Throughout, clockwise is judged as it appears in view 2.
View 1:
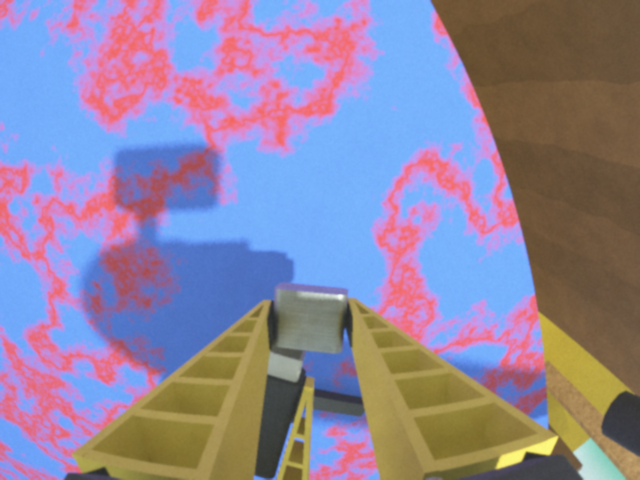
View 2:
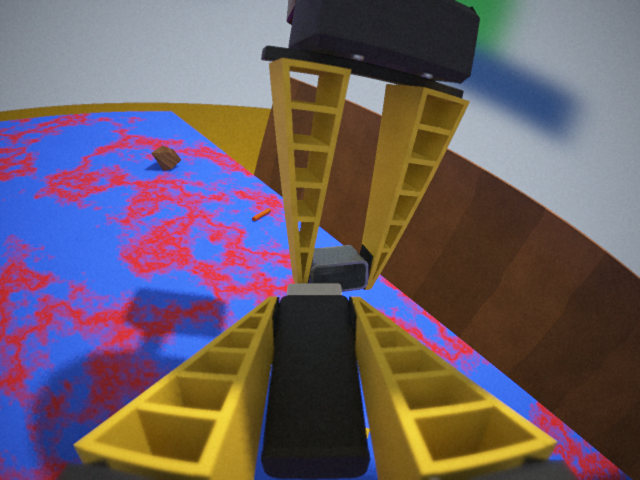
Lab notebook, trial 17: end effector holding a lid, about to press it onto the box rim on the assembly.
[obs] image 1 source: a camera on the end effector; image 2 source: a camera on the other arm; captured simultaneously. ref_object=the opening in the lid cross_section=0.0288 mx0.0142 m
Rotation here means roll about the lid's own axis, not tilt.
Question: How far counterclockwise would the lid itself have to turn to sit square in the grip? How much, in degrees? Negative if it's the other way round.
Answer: -8
